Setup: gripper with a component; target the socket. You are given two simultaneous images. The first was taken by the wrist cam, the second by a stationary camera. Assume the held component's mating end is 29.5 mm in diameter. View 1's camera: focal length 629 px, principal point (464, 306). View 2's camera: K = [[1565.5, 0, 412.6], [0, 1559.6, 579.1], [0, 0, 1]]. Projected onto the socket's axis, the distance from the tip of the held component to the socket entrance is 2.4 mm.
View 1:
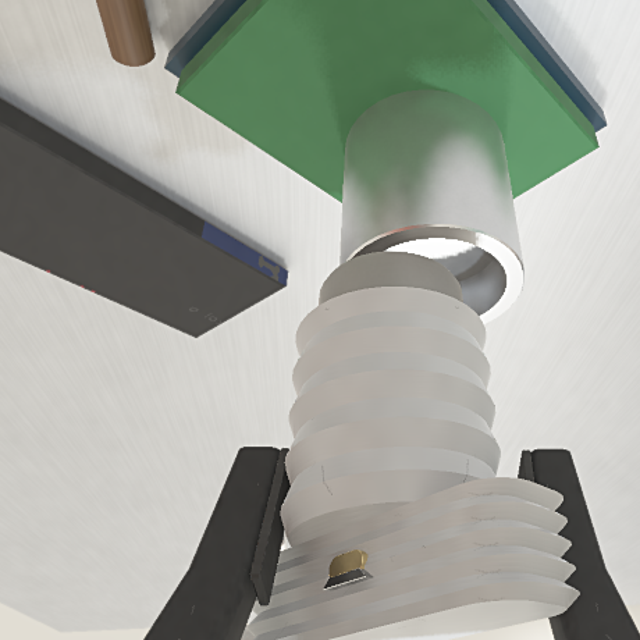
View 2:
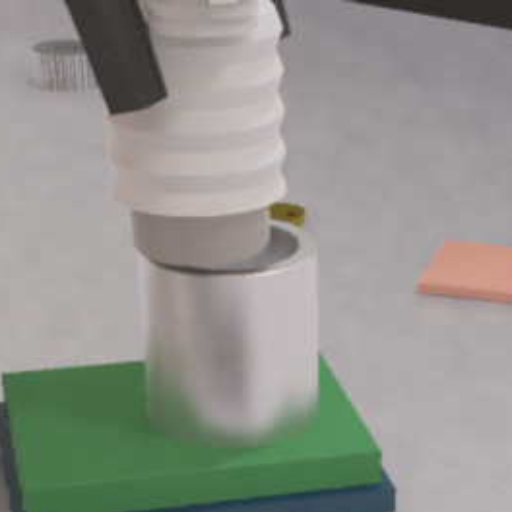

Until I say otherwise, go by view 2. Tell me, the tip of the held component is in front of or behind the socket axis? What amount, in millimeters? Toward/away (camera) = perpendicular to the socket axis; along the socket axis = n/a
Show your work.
View 2: tip at (201, 244), socket at (227, 244)
View 1: tip at (391, 294), socket at (432, 287)
Let g be the gap along the axis, d the offset away from view 2's camera, and s the offset to the right in view 2
s ≈ -5.7 mm
In view 2 it looks 0.0 mm out along the axis: 0.94 g + 0.34 d = 0.0
In view 1 it looks -8.7 mm across the axis (right is positive): 0.87 d + 0.5 s = -8.7
Solving: g = 2.4 mm, d = -6.7 mm
Final answer: in front, 6.7 mm
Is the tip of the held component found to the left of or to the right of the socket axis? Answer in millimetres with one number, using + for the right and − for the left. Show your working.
Tip at (201, 244), socket at (227, 244)
Gap along the axis ≈ 2.4 mm
Pushed straight in, it lands at (202, 255)
Its miss has a component of 26.1 px to the left
Scale that way ≈ 4.6 px/mm
Offset = 26.1 / 4.6 = 5.7 mm
Final answer: -5.7
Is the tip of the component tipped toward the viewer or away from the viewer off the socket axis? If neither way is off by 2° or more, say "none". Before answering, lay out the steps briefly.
If it were straight, the component would be seen about 70° from end-on
It's seen about 71° from end-on
Its back end leans 71 - 70 = 1° away from the viewer, so its tip points toward the viewer
Final answer: none
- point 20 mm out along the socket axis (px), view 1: (437, 369)
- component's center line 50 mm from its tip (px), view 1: (396, 541)
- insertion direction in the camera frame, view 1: [-0.07, -0.82, 0.56]
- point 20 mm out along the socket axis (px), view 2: (224, 154)
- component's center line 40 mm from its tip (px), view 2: (191, 54)
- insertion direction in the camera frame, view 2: [-0.03, 0.85, 0.52]
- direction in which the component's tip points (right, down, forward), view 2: [-0.02, 0.86, 0.51]
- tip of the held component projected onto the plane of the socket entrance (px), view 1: (391, 285)
